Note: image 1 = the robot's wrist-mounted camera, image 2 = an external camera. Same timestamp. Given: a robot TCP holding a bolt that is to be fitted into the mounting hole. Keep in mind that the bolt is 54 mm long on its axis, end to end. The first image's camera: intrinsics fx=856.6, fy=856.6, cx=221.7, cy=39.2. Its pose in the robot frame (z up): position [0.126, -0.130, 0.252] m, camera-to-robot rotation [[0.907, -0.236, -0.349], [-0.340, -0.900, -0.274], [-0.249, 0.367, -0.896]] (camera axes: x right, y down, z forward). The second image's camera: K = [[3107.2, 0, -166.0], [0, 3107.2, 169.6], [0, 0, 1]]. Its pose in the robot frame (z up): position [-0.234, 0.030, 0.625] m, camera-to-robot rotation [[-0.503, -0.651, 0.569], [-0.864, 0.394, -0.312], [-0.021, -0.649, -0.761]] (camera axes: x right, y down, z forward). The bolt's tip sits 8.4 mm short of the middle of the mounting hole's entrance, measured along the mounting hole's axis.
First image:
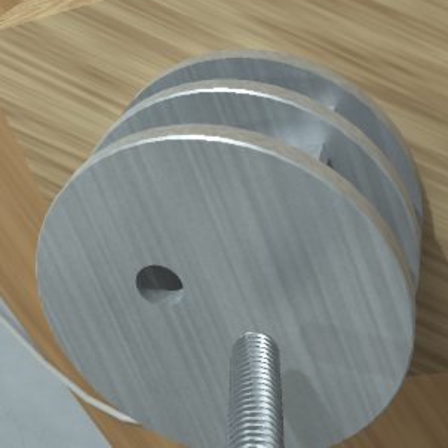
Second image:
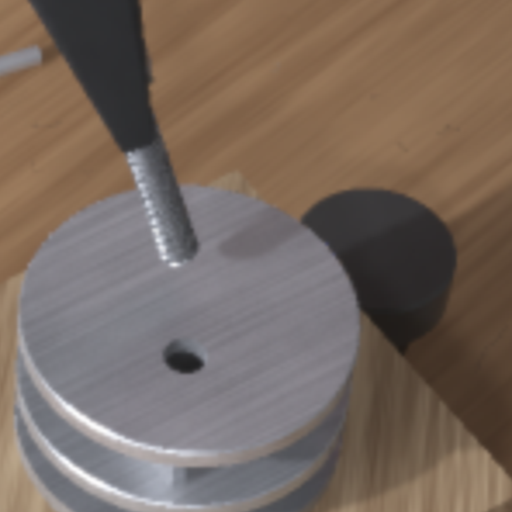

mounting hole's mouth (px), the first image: (159, 286)
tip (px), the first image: (255, 353)
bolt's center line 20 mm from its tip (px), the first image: (254, 423)
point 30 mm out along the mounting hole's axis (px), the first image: (93, 417)
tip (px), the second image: (180, 252)
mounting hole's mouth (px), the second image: (185, 355)
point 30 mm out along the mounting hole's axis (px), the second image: (195, 259)
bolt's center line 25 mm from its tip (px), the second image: (149, 160)
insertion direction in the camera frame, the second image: [0.02, 0.65, 0.76]
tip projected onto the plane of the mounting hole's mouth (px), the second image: (178, 278)
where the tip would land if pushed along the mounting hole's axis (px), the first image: (265, 319)
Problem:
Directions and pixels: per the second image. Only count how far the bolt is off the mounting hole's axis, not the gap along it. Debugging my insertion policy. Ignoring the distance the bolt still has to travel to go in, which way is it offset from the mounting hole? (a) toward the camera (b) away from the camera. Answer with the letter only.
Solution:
b
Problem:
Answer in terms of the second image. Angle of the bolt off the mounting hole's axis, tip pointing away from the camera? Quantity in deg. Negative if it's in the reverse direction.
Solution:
-6
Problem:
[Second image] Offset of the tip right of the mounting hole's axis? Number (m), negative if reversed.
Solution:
-0.003
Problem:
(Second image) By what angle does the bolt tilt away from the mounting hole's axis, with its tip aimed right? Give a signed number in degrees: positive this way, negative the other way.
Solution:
18
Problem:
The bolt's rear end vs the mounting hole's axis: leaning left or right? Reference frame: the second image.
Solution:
left
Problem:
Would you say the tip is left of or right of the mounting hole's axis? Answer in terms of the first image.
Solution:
right
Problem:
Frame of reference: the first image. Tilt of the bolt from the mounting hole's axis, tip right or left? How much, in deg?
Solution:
left, 6 degrees
